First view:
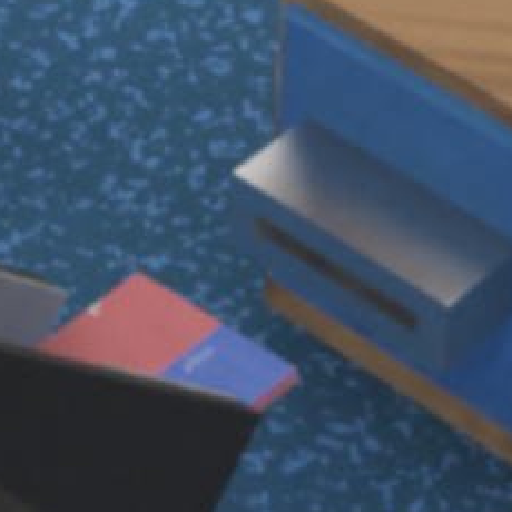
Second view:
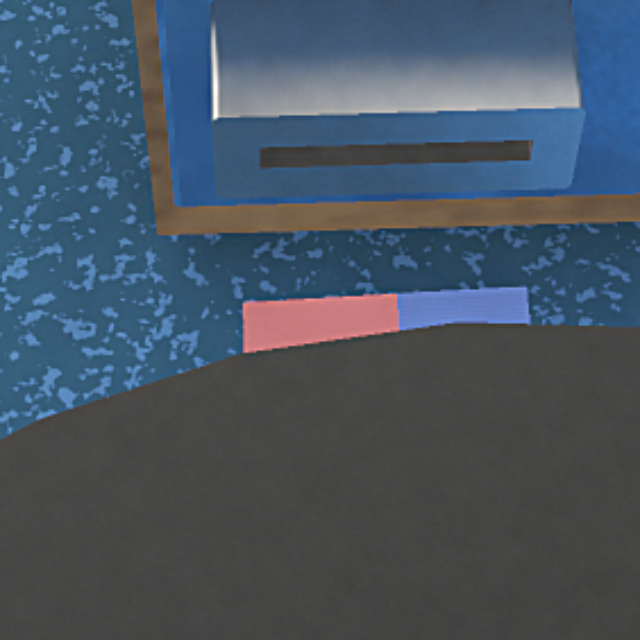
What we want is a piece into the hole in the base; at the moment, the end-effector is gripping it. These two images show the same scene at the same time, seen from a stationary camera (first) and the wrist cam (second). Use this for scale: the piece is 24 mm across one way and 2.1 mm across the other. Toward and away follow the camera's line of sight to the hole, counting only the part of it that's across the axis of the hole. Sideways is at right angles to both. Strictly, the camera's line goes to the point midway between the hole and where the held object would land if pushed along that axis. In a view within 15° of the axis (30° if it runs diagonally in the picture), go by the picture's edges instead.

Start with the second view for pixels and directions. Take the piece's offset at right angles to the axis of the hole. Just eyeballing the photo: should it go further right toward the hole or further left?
It should go further right.

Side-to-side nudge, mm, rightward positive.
1.8 mm

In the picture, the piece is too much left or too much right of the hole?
Too much left

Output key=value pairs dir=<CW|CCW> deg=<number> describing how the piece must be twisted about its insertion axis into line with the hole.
dir=CW deg=2.9

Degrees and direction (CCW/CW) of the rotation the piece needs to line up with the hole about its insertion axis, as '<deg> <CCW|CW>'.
2.9 CW

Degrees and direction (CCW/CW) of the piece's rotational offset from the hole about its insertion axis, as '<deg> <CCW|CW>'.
2.9 CCW

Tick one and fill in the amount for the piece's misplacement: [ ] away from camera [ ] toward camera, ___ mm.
Toward camera, 3.3 mm
